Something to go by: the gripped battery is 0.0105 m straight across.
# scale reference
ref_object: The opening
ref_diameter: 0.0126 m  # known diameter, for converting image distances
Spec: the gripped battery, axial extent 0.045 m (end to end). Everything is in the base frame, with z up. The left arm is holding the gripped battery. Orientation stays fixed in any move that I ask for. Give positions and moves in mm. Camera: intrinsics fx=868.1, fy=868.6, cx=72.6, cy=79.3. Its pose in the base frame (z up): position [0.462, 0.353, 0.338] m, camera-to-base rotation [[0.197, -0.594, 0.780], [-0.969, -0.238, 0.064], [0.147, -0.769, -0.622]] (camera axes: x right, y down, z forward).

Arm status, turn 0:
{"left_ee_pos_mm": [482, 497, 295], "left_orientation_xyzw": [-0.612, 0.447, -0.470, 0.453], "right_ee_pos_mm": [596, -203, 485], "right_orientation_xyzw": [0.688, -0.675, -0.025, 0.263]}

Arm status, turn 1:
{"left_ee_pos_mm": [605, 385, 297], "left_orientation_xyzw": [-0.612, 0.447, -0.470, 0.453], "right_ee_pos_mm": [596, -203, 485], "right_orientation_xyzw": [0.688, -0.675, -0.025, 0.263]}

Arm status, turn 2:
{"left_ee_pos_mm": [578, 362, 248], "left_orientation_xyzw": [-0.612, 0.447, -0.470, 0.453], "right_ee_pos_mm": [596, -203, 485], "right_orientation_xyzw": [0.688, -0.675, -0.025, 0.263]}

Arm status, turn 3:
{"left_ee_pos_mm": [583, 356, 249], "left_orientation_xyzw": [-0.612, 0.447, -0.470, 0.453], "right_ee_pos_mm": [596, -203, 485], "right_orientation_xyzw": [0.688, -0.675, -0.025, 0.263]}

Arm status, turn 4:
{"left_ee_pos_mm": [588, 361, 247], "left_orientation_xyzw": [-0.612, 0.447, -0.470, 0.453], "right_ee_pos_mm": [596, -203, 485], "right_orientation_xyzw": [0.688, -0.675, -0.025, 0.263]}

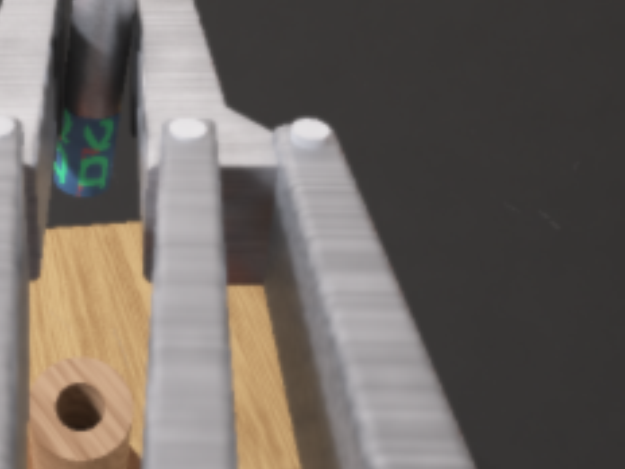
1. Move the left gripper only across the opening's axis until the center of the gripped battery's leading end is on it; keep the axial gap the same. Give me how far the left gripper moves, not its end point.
[-6, -1, -1]
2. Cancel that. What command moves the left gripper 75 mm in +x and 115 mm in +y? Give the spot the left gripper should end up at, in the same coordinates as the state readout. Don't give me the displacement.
[663, 476, 247]
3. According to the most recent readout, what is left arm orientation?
[-0.612, 0.447, -0.470, 0.453]
